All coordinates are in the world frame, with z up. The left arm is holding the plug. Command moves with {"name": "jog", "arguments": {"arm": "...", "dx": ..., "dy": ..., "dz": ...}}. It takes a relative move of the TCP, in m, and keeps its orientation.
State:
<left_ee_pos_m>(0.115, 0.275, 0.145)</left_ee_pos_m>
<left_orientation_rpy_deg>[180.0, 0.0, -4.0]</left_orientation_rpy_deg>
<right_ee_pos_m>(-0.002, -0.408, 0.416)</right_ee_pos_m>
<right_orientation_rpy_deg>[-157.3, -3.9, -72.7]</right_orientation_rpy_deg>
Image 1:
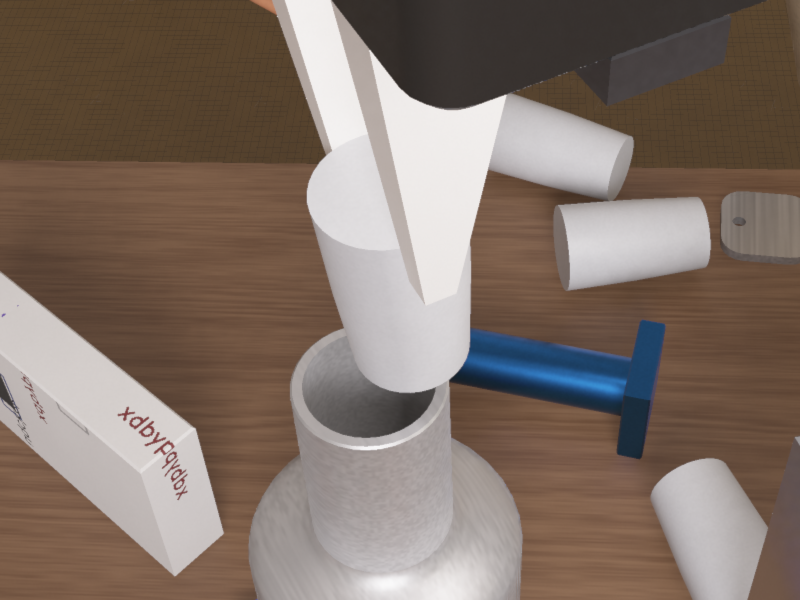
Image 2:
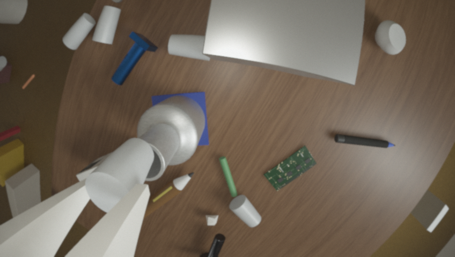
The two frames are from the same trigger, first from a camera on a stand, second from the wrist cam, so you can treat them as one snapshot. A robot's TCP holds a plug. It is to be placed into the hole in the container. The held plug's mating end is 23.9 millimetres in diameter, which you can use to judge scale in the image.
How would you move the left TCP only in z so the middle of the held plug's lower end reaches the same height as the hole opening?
{"name": "jog", "arguments": {"arm": "left", "dx": 0.000, "dy": 0.000, "dz": -0.006}}
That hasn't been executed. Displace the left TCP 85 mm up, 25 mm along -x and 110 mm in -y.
{"name": "jog", "arguments": {"arm": "left", "dx": -0.025, "dy": -0.110, "dz": 0.085}}
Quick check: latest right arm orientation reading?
[-157.3, -3.9, -72.7]
